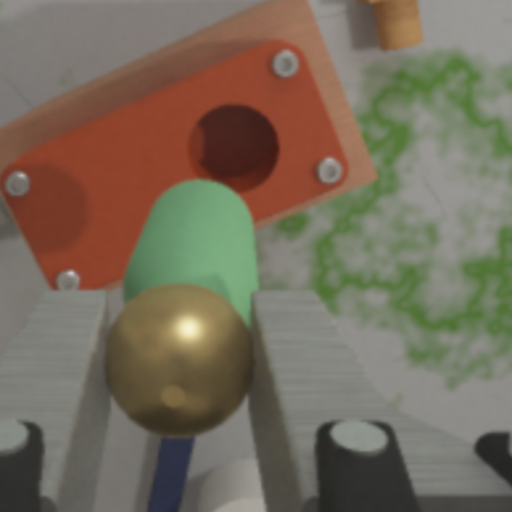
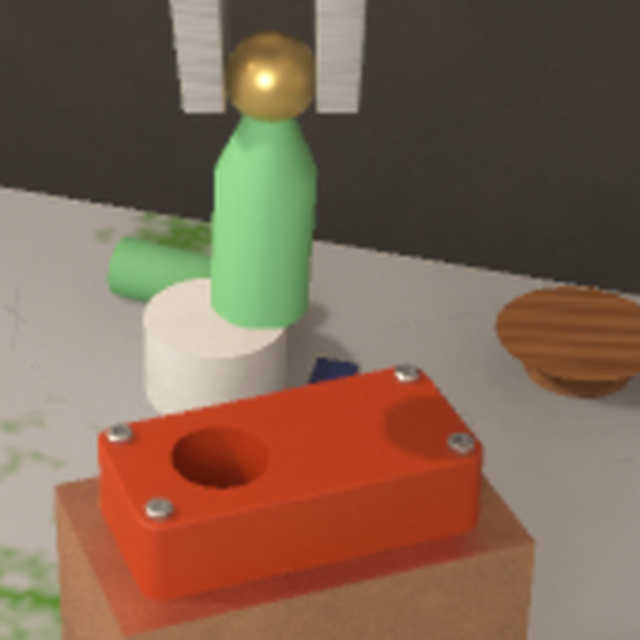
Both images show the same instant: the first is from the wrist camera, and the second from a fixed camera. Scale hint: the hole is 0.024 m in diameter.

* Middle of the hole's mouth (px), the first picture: (233, 149)
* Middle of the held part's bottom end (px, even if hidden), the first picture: (199, 231)
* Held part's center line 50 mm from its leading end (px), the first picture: (184, 327)
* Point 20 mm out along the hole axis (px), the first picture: (236, 165)
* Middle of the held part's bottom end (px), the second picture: (258, 303)
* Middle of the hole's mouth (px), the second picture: (220, 457)
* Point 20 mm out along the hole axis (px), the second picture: (219, 389)
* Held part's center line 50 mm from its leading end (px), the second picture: (269, 118)
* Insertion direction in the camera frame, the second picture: [0.07, 0.87, 0.49]
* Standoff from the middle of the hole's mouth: 0.0377 m
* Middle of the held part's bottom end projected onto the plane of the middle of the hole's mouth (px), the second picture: (258, 431)
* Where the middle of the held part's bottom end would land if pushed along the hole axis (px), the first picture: (200, 190)
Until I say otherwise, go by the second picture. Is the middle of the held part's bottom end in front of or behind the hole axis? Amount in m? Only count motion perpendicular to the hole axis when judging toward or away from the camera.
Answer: Behind, 0.0104 m
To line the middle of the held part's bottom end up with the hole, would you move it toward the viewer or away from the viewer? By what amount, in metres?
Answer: Toward, 0.0104 m
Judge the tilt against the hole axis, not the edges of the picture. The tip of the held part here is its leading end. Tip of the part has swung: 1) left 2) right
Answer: 1
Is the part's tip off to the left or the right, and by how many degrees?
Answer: The left, 2°
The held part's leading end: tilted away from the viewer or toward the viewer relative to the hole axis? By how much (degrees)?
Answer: 0 deg
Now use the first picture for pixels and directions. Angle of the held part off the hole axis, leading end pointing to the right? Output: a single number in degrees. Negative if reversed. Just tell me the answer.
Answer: 2
